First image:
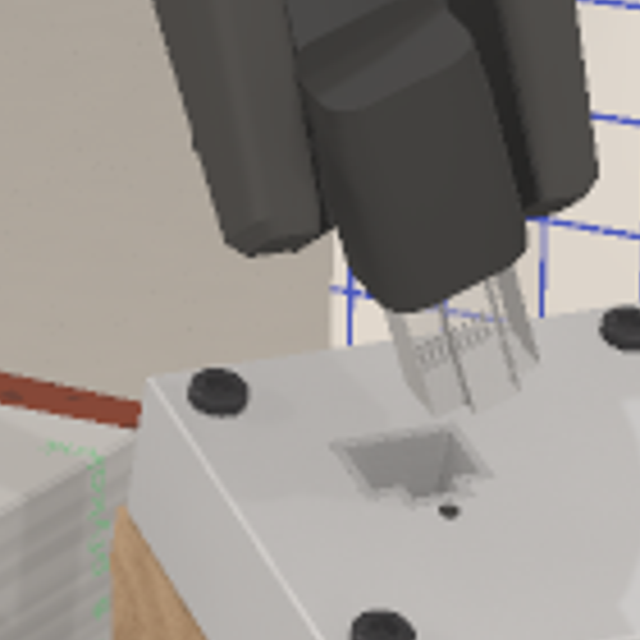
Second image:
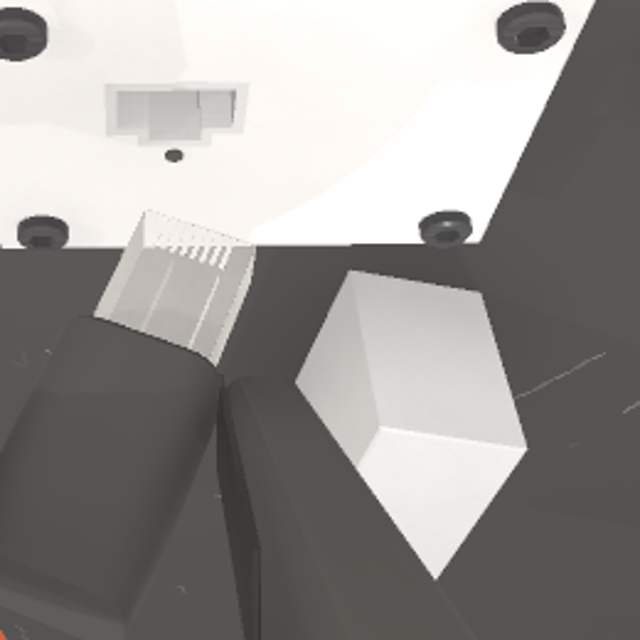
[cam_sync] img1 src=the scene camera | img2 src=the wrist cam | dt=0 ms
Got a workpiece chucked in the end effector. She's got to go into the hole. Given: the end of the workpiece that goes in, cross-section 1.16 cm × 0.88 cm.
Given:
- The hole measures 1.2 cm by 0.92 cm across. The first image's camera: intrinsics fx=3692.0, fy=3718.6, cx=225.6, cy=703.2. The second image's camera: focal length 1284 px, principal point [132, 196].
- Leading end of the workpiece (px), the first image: [473, 376]
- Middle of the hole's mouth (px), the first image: [411, 460]
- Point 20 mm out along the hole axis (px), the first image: [446, 294]
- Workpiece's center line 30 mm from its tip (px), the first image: [402, 128]
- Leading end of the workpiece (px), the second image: [199, 244]
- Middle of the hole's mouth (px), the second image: [175, 109]
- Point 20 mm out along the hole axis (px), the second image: [181, 285]
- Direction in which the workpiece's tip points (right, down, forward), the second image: [0.37, -0.74, 0.55]
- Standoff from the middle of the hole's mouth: 13.2 mm
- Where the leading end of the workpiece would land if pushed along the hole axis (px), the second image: [194, 133]
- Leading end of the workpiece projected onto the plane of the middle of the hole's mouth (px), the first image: [449, 484]
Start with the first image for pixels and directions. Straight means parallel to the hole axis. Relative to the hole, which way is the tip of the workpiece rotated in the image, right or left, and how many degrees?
Right, 22.1 degrees
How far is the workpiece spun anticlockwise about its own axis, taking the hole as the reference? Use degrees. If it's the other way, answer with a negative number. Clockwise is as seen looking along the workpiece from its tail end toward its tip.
0.0
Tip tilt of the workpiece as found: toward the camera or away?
As found, the tip is tilted 7.5° away from the camera.
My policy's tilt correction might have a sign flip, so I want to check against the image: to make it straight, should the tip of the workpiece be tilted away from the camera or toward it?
The tip should be tilted toward the camera.
